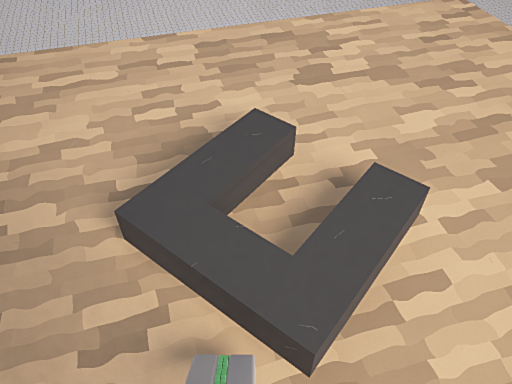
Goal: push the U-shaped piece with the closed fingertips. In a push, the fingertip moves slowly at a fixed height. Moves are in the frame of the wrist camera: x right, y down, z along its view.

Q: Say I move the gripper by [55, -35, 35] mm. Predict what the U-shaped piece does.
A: It slides, and turns counterclockwise by about 35° (seen from above).

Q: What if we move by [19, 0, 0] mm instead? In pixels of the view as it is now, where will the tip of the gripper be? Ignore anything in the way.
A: [277, 368]

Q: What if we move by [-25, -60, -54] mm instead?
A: [94, 204]

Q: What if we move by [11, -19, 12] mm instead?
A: [255, 304]

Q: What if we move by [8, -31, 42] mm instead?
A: [248, 260]
